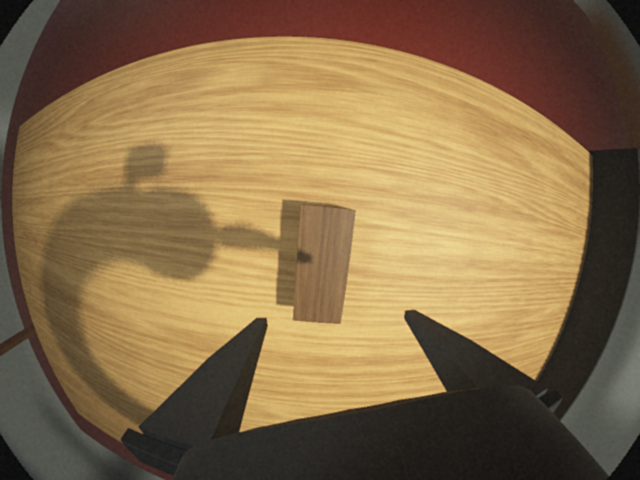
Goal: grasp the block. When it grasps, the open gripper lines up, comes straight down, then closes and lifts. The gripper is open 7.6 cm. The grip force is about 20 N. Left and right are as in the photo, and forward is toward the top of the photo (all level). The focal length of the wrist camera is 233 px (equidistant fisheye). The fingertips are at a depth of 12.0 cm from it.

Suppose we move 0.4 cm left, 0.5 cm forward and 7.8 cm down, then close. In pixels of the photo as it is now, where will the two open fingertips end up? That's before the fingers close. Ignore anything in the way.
(279, 270) and (368, 266)

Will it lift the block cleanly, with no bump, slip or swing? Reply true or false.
false

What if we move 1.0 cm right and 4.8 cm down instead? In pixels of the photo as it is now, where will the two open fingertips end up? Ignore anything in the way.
(292, 288) and (393, 283)

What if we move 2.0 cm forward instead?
(264, 288) and (408, 281)

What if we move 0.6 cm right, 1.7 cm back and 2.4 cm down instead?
(284, 324) and (396, 318)

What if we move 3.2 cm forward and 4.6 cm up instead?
(232, 307) and (459, 293)

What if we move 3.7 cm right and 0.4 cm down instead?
(334, 318) and (453, 304)

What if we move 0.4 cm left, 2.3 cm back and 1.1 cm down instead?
(268, 342) and (387, 337)

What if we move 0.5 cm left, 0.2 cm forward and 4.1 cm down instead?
(271, 289) and (378, 285)

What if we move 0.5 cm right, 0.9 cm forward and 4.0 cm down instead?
(284, 280) and (392, 275)
